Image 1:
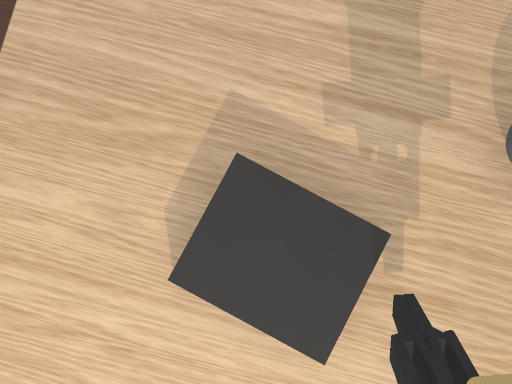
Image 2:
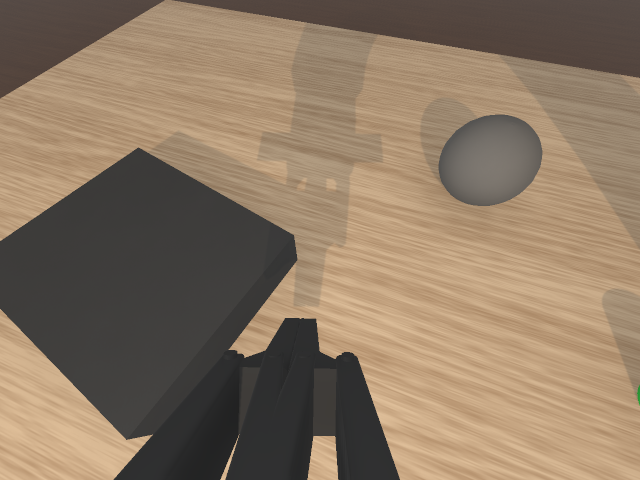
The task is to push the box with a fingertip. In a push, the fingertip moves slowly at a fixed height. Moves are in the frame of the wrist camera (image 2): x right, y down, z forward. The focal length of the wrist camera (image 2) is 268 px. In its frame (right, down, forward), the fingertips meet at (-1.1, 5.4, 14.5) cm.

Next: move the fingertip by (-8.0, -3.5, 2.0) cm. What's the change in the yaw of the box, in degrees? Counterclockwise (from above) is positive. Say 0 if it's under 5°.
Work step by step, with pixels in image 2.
The push goes from (300, 338) to (173, 270).
In image 2, it goes mostly left.
The center of mass is at (149, 263). Projected to the push's height, it's at (141, 257).
The push's line passes through the center of mass.
Pushing left, through the center of mass, slides it with almost no turn.
Answer: 0
